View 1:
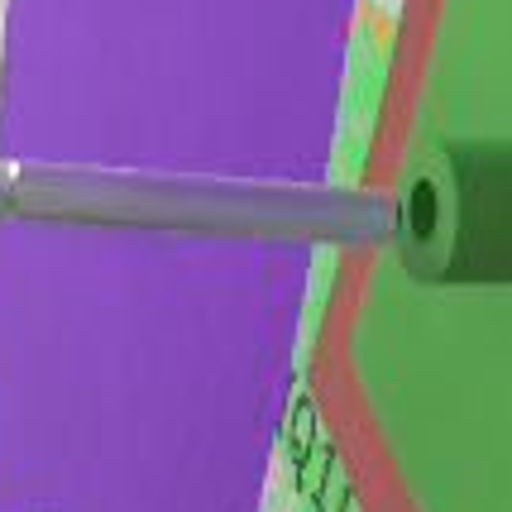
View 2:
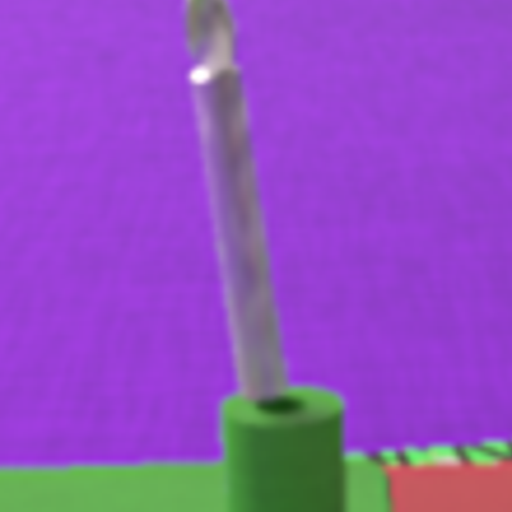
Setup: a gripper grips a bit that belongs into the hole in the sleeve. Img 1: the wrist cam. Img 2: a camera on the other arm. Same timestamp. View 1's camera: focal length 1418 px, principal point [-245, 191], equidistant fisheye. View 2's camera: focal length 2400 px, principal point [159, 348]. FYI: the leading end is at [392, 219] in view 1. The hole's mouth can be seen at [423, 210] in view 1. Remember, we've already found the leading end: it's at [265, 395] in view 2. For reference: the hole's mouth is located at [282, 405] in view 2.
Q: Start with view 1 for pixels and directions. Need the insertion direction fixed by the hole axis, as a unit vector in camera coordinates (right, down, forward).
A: [1.00, 0.00, 0.00]

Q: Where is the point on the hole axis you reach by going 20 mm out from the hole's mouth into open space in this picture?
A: [189, 211]

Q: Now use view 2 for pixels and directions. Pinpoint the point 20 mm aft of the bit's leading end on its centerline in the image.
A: [234, 193]

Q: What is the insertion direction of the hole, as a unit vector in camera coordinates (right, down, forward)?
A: [0.05, 0.95, 0.30]

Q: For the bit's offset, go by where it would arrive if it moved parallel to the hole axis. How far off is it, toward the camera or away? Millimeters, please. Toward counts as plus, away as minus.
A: +1.8 mm

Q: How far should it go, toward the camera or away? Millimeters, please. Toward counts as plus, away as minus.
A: -1.8 mm

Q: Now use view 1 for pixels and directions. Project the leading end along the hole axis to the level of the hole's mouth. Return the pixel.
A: [410, 218]

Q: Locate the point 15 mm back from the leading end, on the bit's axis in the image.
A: [217, 205]

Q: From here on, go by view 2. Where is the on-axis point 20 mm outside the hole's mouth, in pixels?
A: [274, 203]

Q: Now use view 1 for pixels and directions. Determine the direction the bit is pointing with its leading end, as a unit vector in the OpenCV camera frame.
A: [0.99, 0.08, -0.08]

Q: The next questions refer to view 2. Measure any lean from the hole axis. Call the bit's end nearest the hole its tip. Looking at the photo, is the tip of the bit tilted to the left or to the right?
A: To the right.

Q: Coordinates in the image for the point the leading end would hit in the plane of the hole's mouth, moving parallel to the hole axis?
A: [266, 412]

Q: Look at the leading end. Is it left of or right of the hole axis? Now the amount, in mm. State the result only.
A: 1.6 mm left

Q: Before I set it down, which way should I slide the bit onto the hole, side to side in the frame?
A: Right
